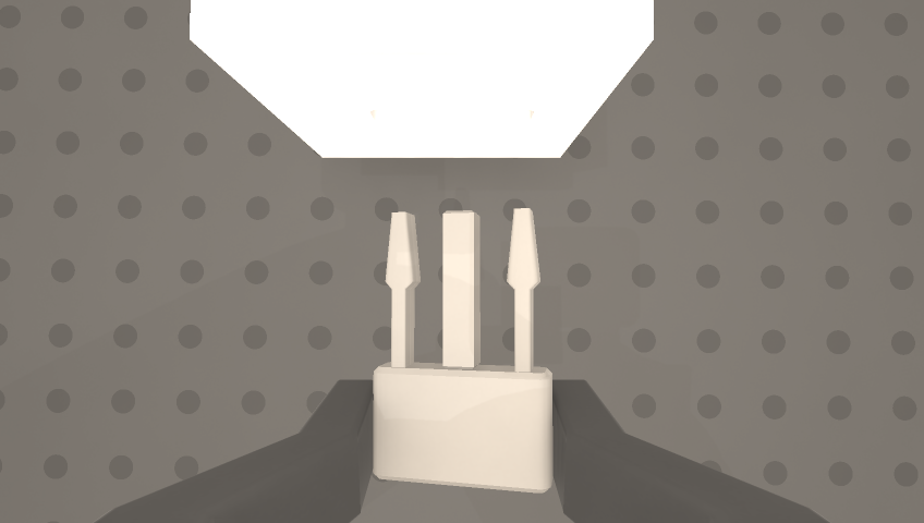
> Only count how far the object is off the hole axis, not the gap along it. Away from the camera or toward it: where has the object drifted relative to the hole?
Away from it
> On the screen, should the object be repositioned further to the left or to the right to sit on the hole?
It should be repositioned further to the left.
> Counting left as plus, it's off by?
-1.8 mm
